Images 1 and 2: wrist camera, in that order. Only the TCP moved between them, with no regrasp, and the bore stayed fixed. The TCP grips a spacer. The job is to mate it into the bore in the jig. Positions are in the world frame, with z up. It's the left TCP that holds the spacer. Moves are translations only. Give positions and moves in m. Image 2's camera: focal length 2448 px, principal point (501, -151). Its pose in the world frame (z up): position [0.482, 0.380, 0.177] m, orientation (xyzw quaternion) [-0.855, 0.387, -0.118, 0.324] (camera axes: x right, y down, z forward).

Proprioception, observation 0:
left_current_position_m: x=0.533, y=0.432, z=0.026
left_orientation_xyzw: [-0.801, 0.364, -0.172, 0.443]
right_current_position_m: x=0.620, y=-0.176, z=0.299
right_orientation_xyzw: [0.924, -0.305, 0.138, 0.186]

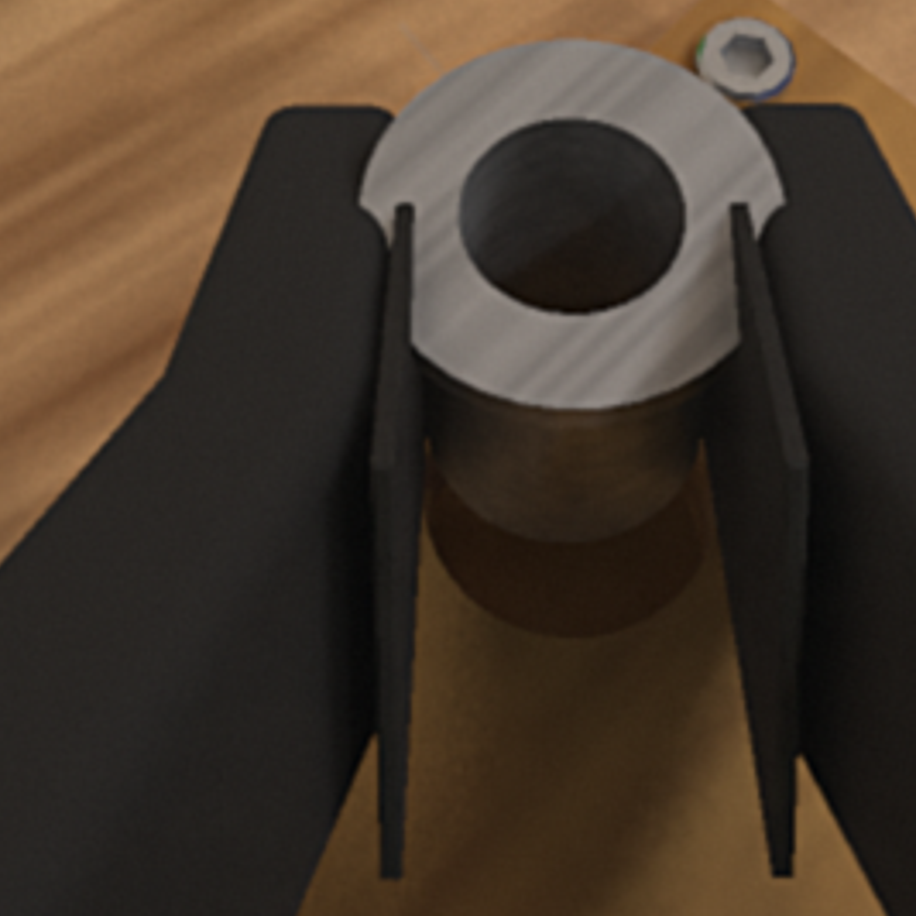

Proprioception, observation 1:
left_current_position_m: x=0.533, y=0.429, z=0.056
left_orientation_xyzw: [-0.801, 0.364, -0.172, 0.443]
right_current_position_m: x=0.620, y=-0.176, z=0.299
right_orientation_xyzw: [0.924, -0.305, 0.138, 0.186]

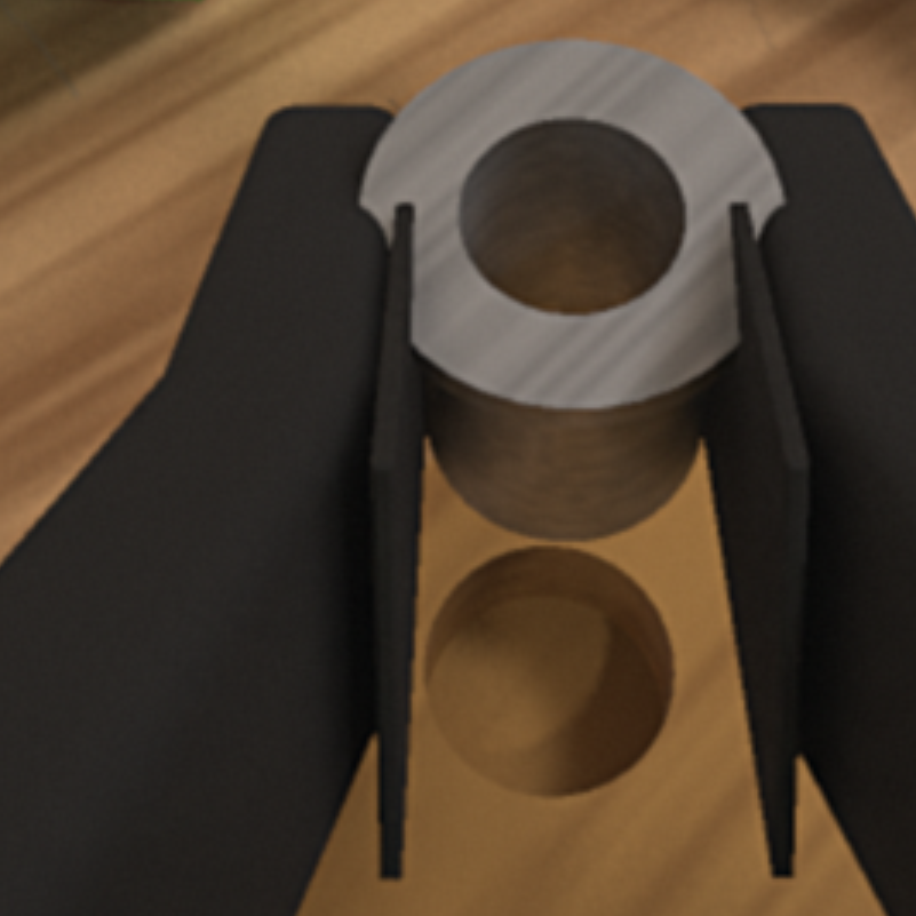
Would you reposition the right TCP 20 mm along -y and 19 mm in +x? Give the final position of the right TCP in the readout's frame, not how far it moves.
x=0.639, y=-0.196, z=0.299

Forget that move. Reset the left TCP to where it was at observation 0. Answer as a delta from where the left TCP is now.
x=0.000, y=0.003, z=-0.030

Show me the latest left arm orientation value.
[-0.801, 0.364, -0.172, 0.443]

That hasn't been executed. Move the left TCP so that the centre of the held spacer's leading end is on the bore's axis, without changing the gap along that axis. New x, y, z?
x=0.531, y=0.427, z=0.056
